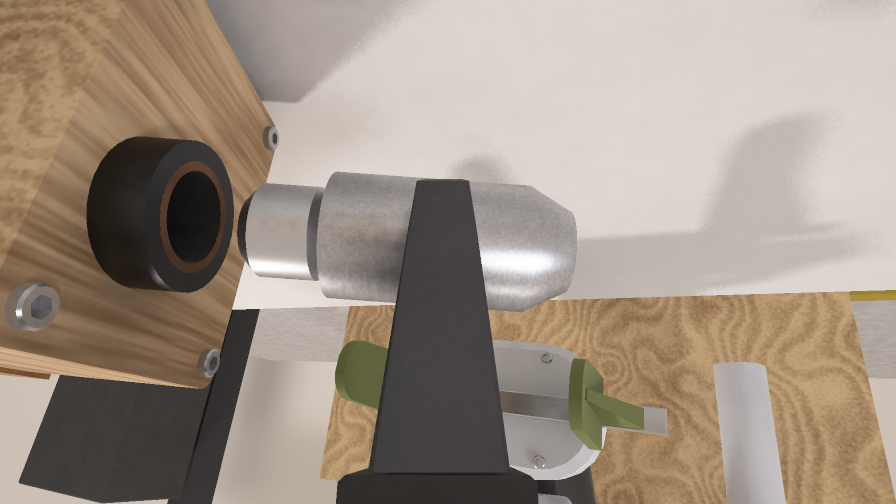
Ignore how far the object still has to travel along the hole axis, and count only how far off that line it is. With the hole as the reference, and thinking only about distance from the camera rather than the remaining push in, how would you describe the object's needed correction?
Further from the camera
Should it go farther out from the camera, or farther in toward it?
Farther out from the camera, 1.1 mm.
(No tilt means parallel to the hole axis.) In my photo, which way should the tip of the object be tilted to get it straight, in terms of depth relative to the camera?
Away from the camera
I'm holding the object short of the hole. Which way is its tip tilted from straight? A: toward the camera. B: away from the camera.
A
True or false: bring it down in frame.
False
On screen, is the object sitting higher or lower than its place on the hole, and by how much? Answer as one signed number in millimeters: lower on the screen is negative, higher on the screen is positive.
-1.2 mm
